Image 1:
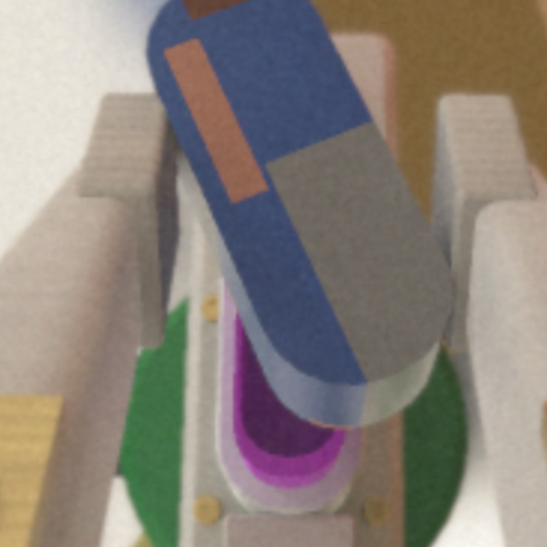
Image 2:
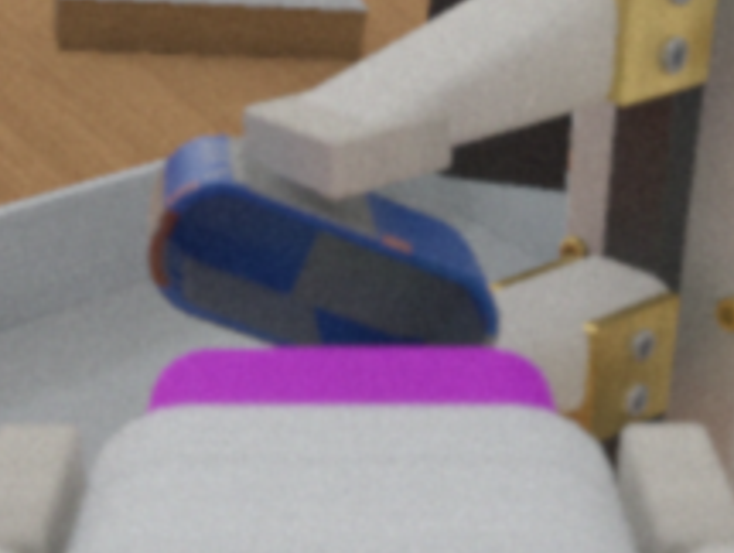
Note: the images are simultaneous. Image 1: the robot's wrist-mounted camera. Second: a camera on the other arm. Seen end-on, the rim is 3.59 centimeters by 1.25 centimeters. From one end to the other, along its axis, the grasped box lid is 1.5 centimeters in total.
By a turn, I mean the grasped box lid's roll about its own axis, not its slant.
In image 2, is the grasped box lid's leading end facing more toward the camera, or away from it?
Toward

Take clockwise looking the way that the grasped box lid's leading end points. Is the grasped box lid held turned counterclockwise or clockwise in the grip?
Counterclockwise
